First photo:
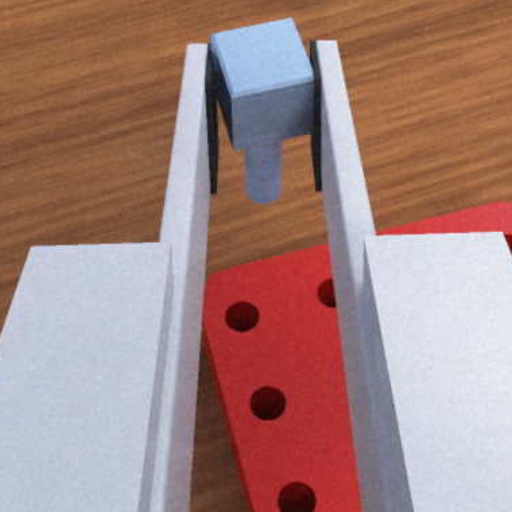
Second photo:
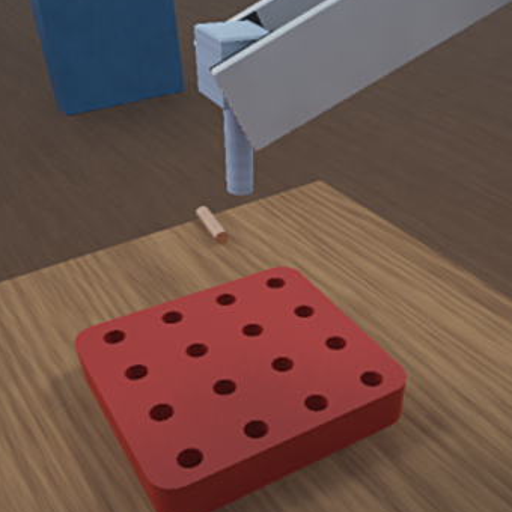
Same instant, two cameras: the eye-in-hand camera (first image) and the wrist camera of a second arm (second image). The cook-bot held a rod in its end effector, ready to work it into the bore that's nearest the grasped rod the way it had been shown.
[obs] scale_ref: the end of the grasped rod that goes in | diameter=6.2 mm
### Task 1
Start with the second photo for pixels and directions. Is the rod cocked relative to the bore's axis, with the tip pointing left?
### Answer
Yes
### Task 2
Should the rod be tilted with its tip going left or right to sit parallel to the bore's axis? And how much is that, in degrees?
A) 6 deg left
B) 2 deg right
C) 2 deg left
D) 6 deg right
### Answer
B
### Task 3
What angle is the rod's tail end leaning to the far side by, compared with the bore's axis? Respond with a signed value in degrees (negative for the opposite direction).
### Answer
1
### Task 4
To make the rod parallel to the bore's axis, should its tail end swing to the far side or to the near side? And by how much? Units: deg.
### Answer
Near side, 1 deg
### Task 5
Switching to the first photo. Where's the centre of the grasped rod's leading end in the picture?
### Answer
[263, 188]
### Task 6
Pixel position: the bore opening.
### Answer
[267, 403]
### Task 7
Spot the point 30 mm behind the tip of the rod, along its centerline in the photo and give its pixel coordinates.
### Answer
[262, 75]
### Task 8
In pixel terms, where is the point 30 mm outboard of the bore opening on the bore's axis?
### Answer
[265, 339]
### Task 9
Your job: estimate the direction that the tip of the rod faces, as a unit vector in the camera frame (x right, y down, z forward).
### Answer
[-0.01, 0.62, 0.79]
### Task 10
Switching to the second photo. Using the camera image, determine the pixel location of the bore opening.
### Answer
[256, 429]
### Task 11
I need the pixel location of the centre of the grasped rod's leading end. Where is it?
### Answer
[240, 189]
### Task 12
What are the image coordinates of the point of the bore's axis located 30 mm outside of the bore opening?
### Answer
[250, 360]
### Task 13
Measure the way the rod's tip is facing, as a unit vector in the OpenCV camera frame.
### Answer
[-0.06, 0.75, 0.66]
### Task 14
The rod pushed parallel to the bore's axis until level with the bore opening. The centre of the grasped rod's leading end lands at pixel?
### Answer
[258, 427]
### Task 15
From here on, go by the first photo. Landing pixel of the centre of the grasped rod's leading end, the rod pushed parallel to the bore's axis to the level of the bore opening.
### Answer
[270, 406]
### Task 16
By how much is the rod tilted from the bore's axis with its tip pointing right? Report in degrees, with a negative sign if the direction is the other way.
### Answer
-1
